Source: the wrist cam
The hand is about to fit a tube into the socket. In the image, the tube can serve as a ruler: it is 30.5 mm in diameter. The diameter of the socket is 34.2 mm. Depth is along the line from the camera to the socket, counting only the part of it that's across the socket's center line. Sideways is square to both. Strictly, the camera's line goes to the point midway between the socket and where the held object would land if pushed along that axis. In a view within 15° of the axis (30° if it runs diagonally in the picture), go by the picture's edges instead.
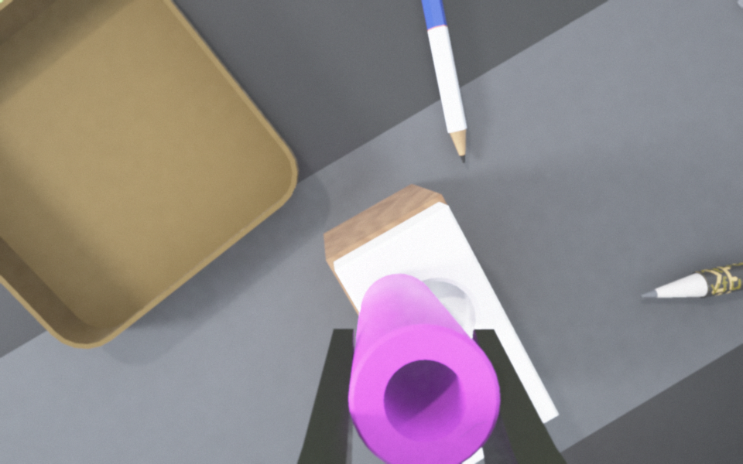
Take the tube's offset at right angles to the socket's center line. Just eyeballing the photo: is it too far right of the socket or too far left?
It's too far left.
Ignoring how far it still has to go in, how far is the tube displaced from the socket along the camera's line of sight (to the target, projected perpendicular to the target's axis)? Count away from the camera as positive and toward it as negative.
-14 mm
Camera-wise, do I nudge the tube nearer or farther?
farther
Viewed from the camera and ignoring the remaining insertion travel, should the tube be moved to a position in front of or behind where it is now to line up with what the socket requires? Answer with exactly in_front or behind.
behind
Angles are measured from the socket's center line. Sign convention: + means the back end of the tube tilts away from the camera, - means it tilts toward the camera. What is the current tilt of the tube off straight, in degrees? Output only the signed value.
-9
